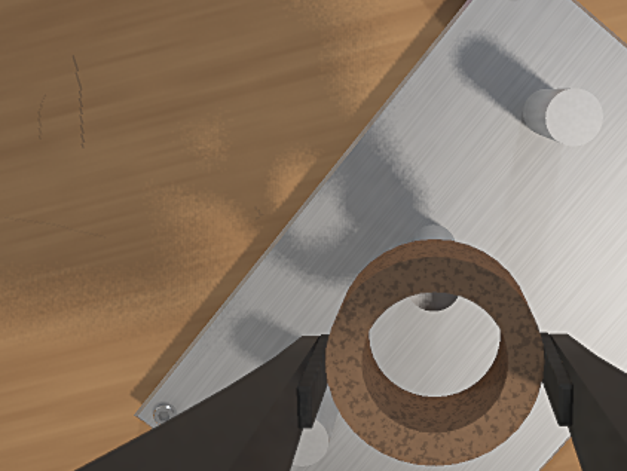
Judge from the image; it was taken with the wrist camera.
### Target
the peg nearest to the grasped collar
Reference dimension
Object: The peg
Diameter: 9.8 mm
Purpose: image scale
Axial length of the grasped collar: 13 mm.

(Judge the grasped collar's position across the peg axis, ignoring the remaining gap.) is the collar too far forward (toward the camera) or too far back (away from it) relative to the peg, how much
too far back, 5.5 mm
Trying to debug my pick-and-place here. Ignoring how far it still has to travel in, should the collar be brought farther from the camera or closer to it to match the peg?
Closer
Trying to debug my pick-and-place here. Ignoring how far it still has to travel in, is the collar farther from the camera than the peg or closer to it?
Farther
